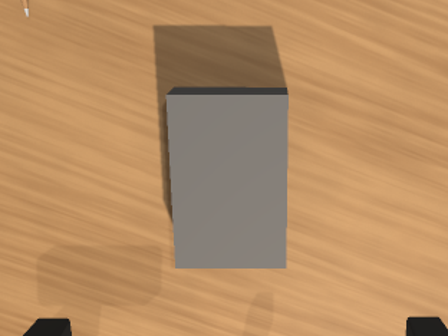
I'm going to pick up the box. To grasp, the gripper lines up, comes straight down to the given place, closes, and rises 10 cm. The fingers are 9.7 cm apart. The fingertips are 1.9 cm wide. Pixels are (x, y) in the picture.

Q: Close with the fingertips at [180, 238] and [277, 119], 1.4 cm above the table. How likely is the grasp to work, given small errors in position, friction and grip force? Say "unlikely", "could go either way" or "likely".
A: unlikely
